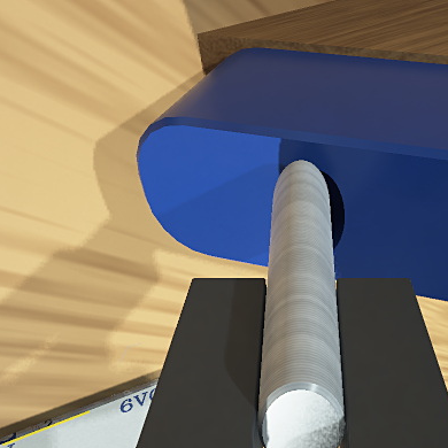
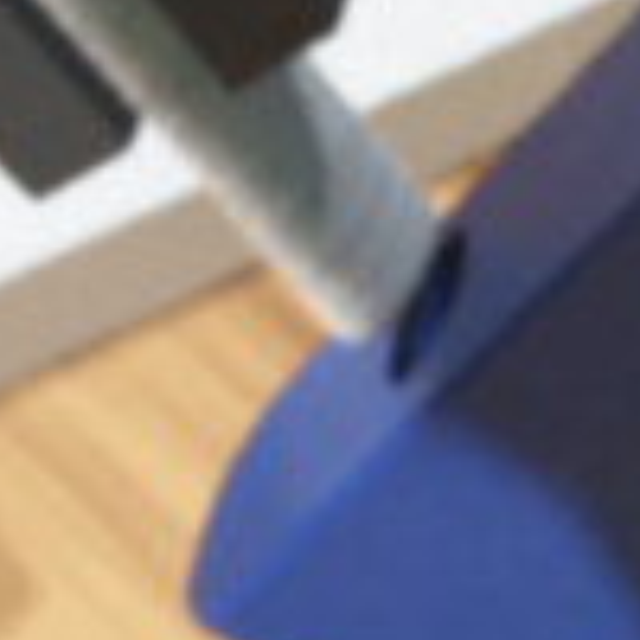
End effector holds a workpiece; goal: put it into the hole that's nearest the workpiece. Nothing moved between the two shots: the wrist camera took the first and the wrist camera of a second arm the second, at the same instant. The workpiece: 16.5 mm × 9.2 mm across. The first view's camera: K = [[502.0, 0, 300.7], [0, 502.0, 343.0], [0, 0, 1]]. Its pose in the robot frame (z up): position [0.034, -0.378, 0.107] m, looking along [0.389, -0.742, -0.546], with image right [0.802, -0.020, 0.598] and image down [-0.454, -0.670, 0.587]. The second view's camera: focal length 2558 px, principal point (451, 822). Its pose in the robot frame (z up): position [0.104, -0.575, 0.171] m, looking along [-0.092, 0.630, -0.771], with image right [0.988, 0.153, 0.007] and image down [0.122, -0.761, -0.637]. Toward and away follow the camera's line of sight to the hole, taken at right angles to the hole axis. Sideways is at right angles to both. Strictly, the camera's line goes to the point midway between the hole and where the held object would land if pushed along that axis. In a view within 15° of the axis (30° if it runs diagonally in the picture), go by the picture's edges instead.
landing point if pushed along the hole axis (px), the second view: (419, 294)
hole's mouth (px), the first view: (317, 215)
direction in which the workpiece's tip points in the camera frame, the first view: [0.00, -0.74, 0.67]
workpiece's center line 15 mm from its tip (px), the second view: (263, 126)
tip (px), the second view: (389, 273)
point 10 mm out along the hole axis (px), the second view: (317, 231)
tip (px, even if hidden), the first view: (301, 206)
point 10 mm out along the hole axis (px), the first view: (299, 250)

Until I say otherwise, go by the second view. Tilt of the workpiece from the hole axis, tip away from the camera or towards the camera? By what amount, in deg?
away, 10.8°

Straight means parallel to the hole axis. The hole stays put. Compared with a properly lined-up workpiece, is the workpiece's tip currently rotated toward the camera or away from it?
The tip is rotated 10.8° away from the camera.

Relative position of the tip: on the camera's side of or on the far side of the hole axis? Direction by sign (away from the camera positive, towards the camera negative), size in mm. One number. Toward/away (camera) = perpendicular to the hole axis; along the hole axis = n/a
3.7

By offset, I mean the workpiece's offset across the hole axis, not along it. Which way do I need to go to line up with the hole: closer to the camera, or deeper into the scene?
Closer to the camera.
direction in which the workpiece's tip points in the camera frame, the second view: [0.58, 0.59, 0.56]
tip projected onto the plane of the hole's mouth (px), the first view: (306, 197)
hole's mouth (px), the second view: (428, 306)
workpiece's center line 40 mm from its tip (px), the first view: (301, 411)

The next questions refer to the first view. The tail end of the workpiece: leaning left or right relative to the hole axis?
right

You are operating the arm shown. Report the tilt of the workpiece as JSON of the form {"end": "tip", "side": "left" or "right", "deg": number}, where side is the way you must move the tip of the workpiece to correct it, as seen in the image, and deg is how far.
{"end": "tip", "side": "right", "deg": 16.0}
